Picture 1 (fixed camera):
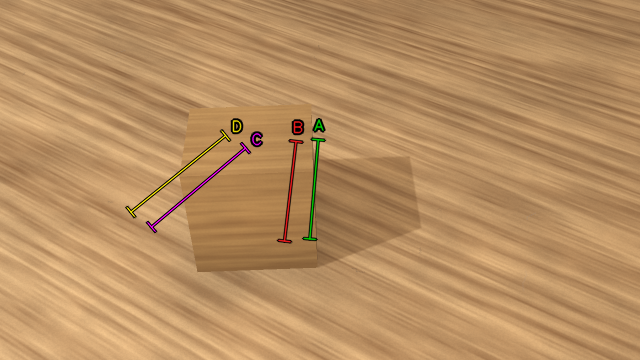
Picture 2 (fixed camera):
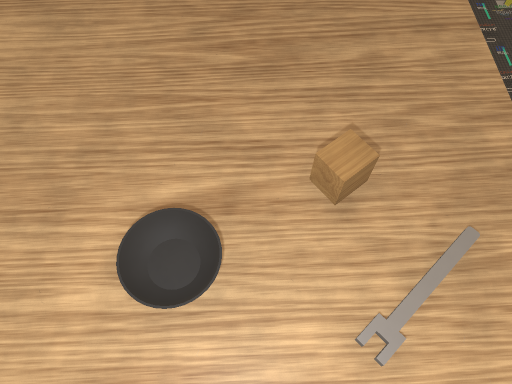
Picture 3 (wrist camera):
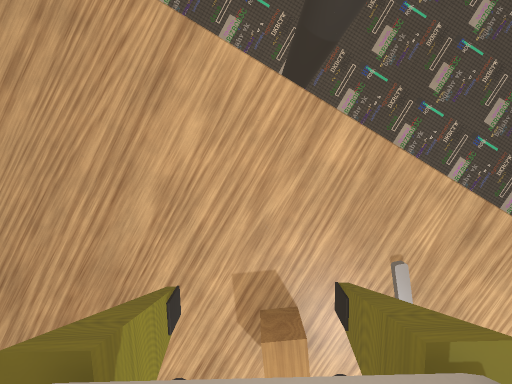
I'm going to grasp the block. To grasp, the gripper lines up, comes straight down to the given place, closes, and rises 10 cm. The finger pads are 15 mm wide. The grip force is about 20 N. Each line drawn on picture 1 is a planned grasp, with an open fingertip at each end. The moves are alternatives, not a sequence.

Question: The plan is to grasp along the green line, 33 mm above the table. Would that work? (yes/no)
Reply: yes

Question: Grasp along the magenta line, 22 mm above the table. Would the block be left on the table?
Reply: Yes

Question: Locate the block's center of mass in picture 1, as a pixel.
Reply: (254, 188)

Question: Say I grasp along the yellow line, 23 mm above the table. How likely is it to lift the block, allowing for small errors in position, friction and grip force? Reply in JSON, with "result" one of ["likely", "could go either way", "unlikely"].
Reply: {"result": "unlikely"}
